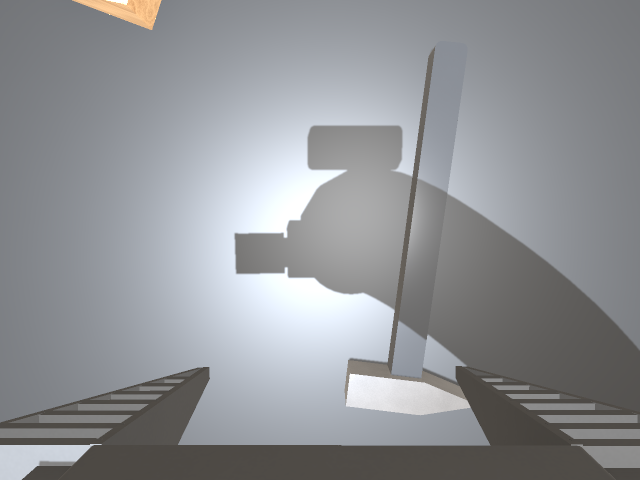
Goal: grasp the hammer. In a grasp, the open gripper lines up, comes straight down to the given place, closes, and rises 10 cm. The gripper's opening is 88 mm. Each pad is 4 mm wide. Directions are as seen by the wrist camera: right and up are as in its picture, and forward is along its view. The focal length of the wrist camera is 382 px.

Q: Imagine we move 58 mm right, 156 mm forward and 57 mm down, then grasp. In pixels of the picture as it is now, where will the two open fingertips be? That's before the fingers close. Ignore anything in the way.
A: [343, 376] and [459, 376]

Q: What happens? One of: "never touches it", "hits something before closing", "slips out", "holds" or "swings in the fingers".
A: holds
